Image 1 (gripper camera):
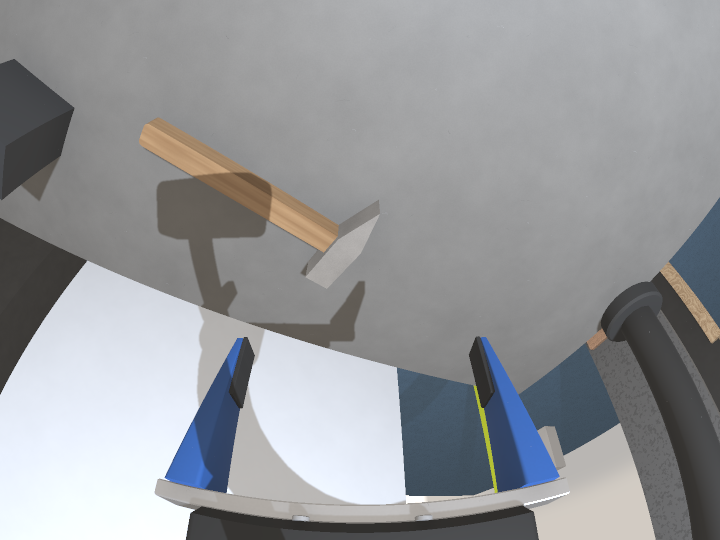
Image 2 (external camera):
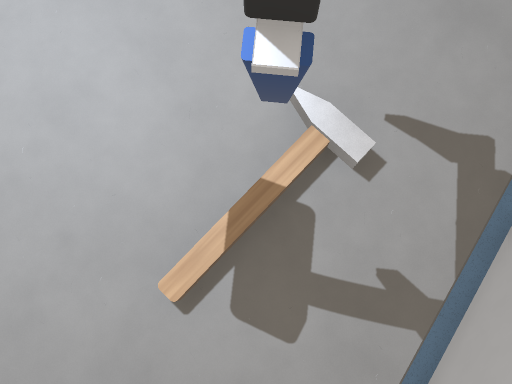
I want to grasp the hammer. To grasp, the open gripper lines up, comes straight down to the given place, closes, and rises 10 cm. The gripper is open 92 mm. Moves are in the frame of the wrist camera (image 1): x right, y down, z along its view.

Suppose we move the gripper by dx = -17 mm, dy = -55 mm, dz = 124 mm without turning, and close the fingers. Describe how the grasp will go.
It's held firmly, and lifts cleanly.
